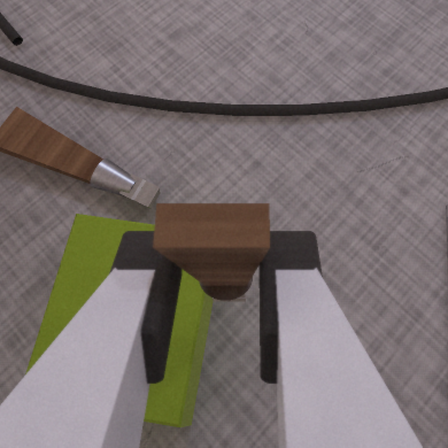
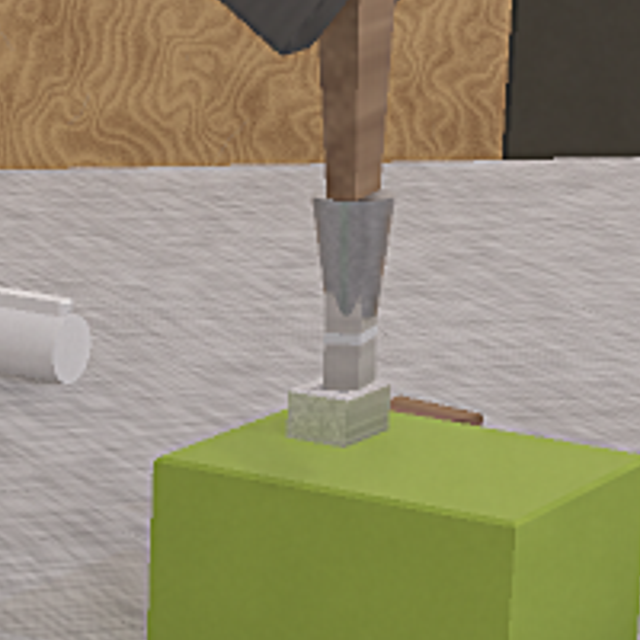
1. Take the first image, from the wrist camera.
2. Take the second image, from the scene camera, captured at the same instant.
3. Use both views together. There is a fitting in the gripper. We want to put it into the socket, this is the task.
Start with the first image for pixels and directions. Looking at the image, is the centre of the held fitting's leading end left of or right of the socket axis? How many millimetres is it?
Right, 36.1 mm
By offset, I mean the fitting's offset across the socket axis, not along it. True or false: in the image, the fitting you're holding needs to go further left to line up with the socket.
True
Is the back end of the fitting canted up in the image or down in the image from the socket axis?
Down
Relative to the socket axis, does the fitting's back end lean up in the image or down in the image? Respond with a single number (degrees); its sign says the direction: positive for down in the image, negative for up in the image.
2
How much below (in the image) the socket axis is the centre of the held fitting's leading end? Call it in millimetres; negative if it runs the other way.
-13.4
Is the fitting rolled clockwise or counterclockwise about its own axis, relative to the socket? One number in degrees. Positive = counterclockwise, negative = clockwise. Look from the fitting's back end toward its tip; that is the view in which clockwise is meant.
8
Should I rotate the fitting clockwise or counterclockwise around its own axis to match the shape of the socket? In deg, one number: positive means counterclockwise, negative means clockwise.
-8
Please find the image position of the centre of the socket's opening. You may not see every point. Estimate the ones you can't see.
[86, 355]
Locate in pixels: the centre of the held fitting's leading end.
[230, 293]
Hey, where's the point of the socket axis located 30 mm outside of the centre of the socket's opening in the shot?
[45, 341]
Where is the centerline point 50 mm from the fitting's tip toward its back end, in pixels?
[217, 246]
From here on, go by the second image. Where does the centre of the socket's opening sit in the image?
[340, 384]
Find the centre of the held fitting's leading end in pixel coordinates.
[351, 384]
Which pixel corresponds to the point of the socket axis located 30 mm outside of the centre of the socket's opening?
[352, 152]
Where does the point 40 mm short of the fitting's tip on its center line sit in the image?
[355, 41]
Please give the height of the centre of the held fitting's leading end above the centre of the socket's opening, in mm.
8.8 mm
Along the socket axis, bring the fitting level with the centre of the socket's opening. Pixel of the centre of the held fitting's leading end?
[347, 457]
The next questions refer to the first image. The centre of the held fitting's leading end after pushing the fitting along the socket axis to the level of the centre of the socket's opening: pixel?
[231, 299]
